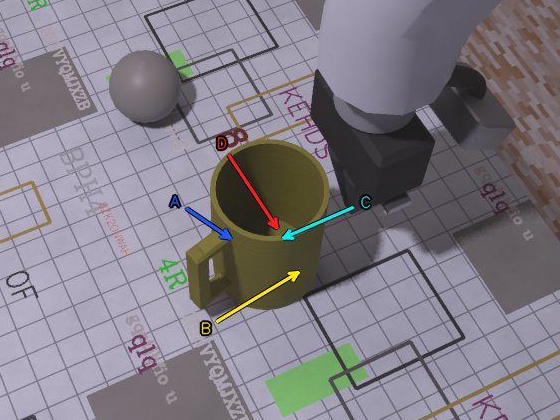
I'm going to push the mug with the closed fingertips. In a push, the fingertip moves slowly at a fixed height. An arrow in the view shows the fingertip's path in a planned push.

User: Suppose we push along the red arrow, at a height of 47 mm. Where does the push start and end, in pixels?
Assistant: From [229, 155] to [276, 227]

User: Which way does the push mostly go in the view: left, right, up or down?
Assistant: down

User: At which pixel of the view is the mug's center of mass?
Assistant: [260, 237]

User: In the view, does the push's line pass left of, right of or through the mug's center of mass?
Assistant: Right of it

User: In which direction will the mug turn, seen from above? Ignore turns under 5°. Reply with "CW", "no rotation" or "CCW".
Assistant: CW
